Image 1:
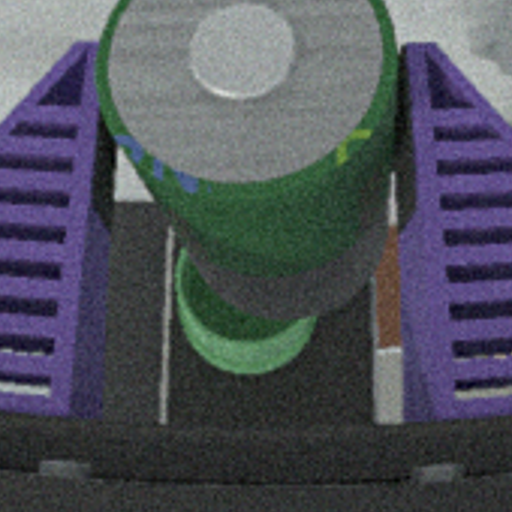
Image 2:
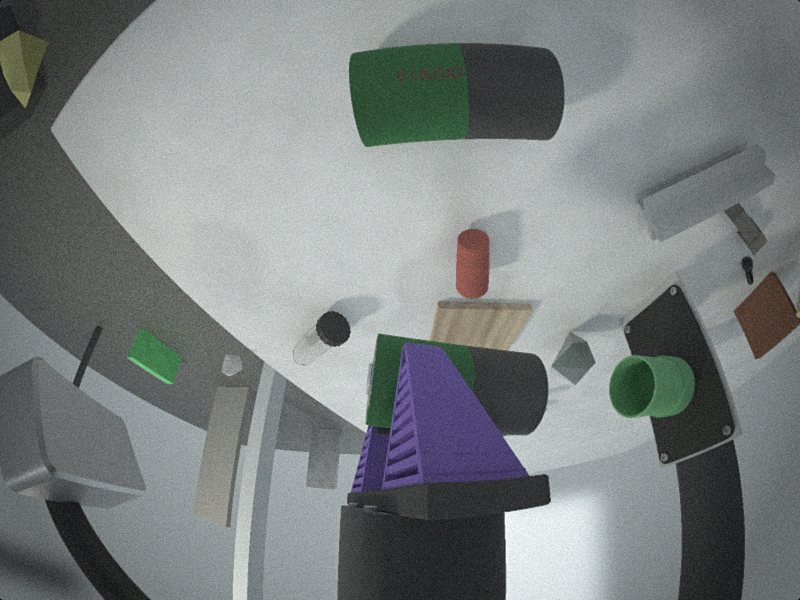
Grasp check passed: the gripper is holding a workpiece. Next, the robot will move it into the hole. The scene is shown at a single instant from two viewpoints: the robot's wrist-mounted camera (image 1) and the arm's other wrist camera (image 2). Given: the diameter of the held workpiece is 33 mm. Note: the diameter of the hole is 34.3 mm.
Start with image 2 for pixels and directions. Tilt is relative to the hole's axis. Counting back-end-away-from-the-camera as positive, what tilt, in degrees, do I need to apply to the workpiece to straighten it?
-7 degrees
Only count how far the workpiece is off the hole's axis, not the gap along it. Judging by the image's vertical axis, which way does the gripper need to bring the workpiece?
Up
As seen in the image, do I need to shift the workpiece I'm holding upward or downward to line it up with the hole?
upward
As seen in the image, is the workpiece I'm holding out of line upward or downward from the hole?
downward
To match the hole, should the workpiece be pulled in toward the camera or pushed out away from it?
Pushed out
